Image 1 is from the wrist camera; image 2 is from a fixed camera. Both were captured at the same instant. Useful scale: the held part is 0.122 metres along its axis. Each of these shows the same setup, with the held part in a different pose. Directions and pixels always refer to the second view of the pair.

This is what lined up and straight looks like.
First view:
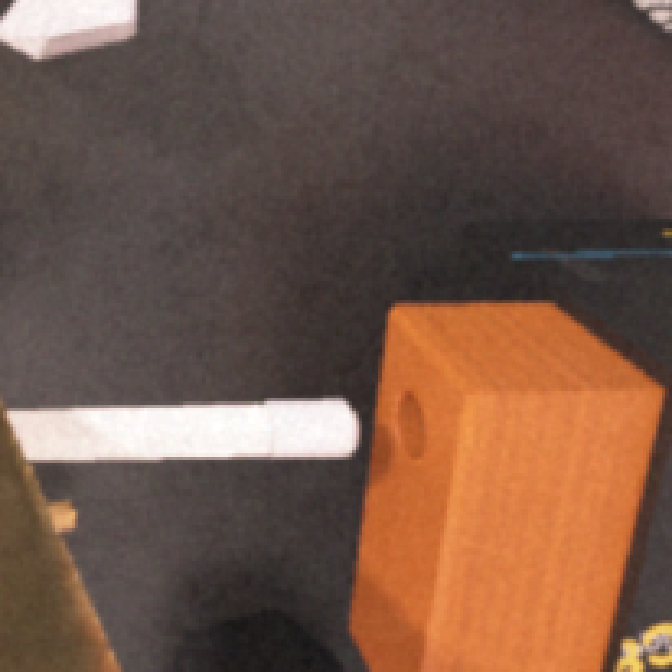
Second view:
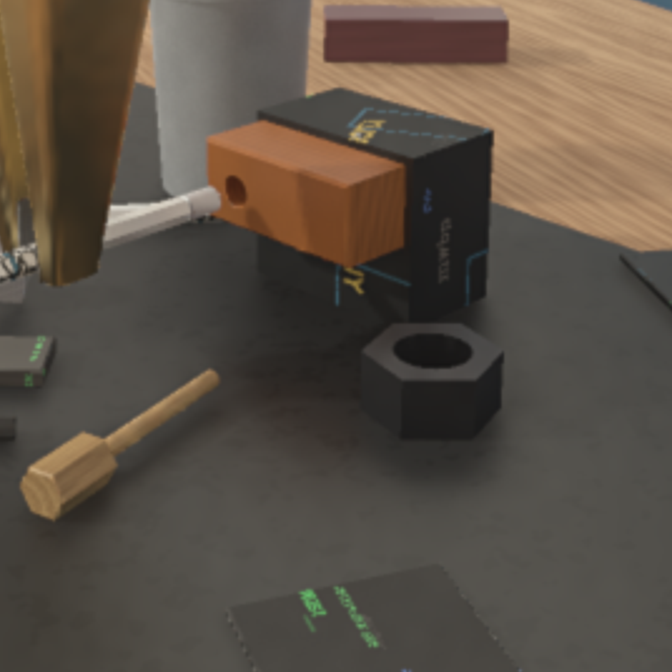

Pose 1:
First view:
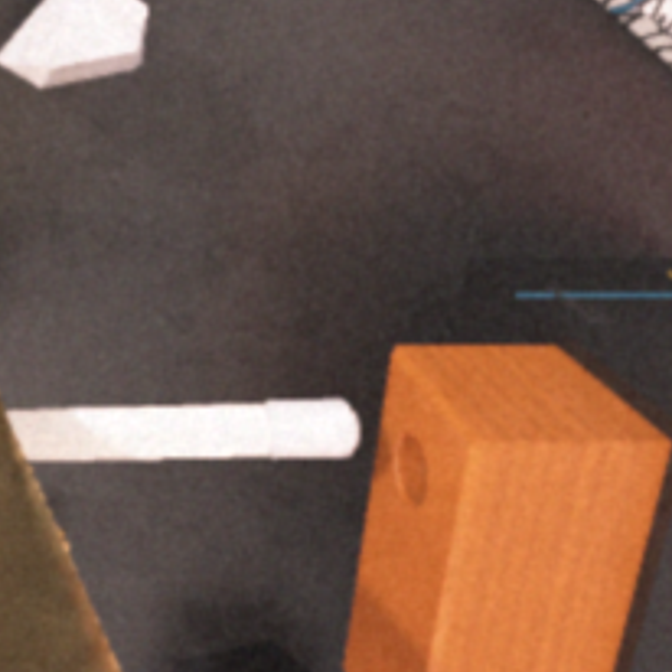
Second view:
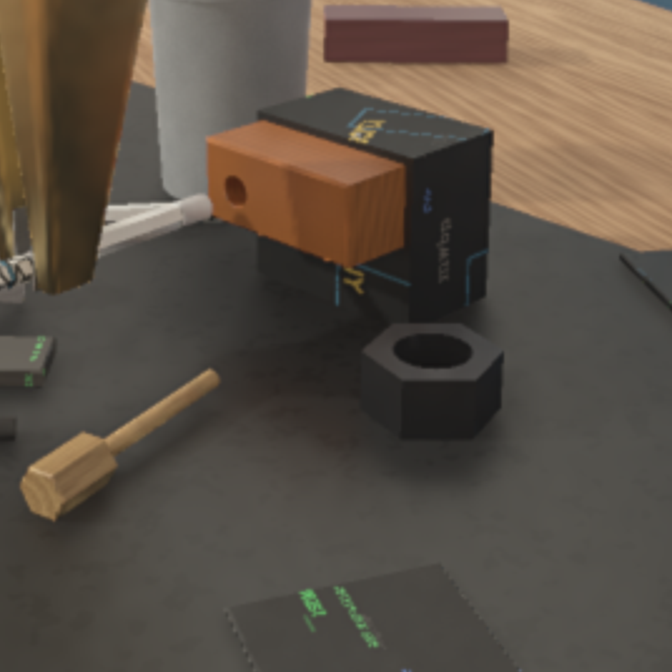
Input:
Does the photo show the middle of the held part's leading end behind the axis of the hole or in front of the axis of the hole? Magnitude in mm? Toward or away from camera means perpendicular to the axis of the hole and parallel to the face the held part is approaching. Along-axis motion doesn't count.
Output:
5 mm behind
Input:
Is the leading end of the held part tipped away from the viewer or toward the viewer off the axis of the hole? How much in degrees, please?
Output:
1.2° away
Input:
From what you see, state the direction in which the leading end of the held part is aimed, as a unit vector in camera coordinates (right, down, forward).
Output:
[0.68, -0.21, 0.71]

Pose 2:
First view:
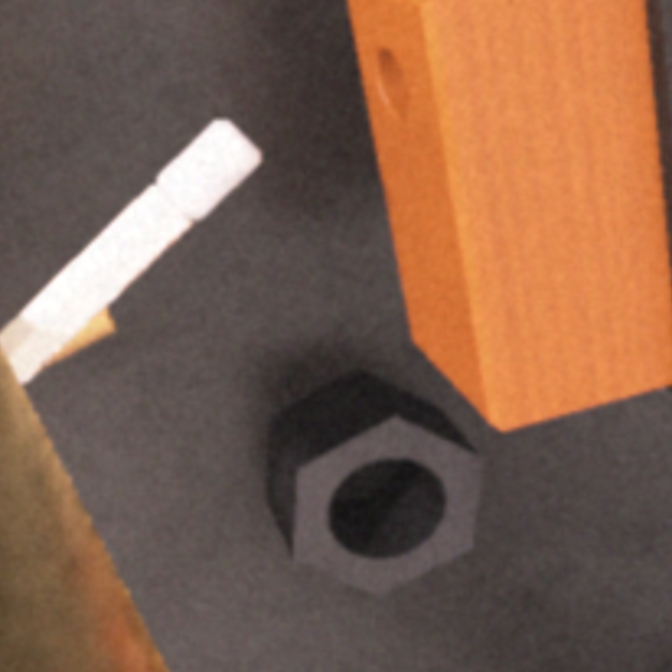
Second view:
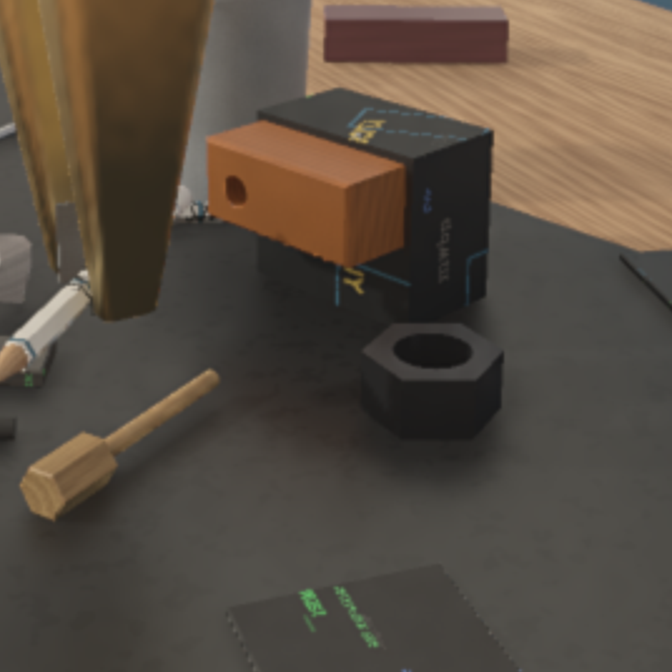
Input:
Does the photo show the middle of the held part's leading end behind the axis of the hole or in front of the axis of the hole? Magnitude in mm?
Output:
1 mm in front
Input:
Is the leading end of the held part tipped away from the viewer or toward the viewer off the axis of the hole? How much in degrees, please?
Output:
27.0° away
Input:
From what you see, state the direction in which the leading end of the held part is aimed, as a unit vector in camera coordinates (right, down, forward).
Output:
[0.25, -0.28, 0.93]

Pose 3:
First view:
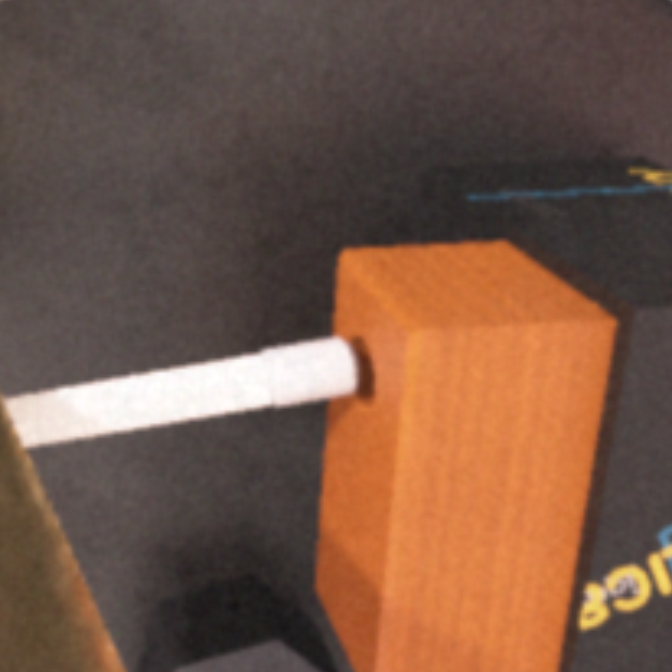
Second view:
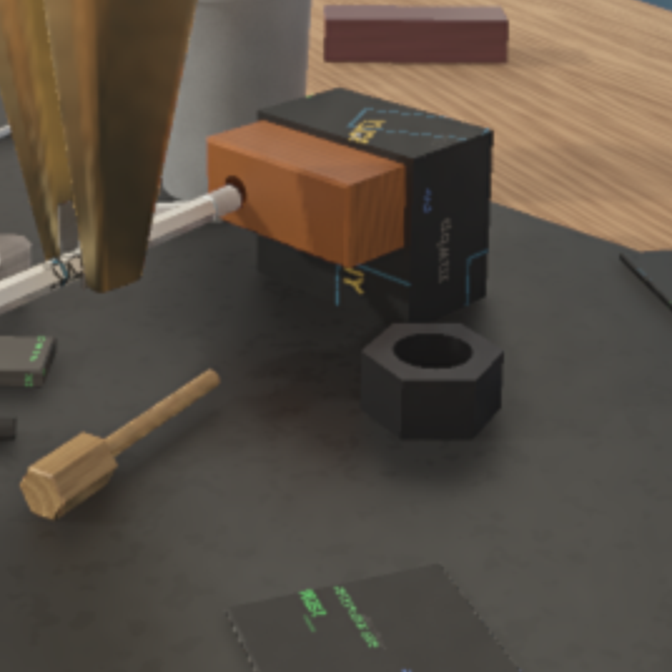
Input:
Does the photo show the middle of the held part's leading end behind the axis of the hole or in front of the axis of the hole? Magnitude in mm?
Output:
1 mm behind
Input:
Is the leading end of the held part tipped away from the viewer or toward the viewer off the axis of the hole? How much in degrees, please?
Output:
7.0° away
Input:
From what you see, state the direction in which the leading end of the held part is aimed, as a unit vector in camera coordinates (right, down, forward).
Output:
[0.59, -0.23, 0.77]

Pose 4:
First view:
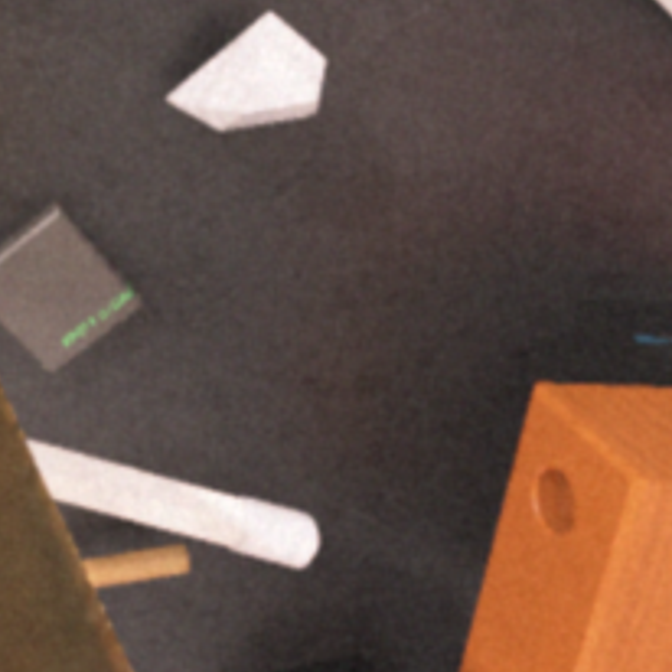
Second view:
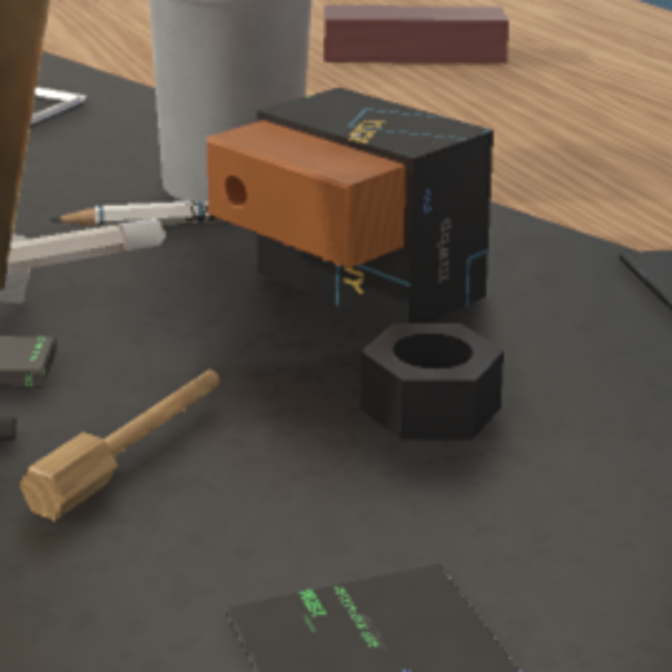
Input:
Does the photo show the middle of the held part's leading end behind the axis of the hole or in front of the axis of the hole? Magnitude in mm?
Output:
7 mm in front
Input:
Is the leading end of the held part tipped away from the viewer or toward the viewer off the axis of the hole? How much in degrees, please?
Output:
14.2° toward
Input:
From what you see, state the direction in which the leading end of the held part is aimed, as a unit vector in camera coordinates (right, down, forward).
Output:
[0.87, -0.12, 0.48]

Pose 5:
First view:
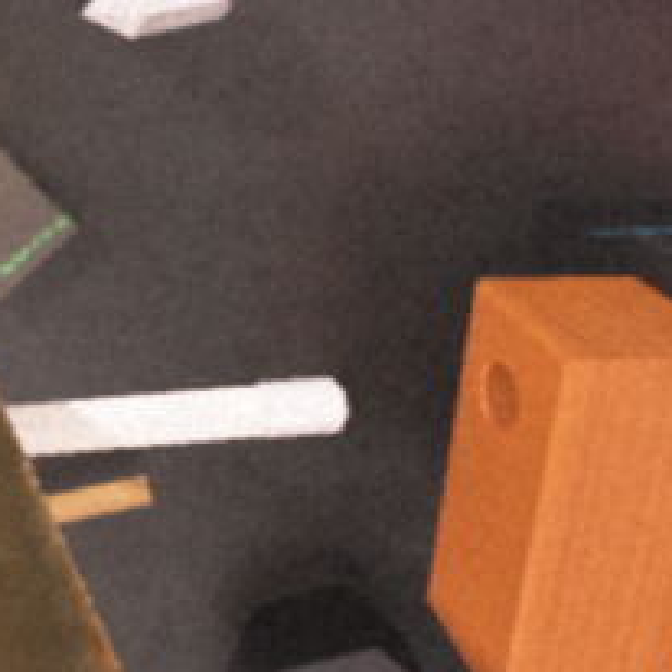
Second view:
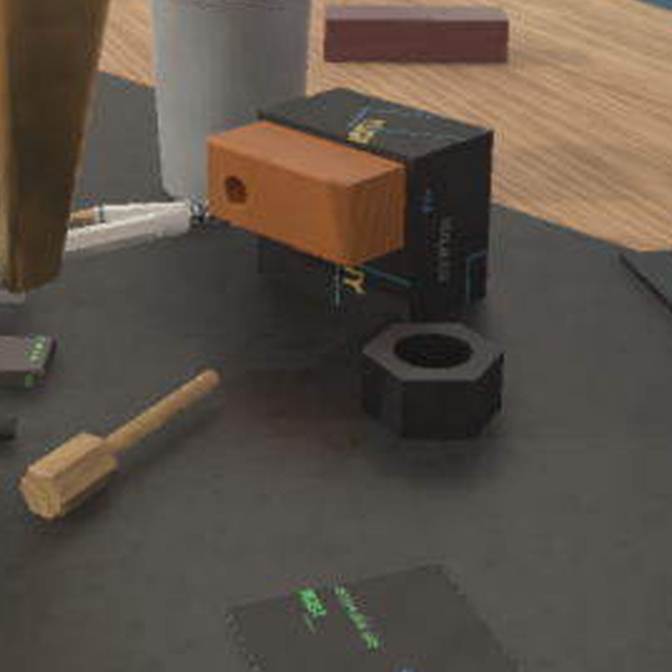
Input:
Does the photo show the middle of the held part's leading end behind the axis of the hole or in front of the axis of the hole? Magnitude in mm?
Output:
1 mm in front
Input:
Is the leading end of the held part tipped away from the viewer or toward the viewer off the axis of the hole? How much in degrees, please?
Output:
2.8° away
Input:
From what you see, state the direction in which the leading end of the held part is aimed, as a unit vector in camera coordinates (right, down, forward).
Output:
[0.68, -0.12, 0.72]
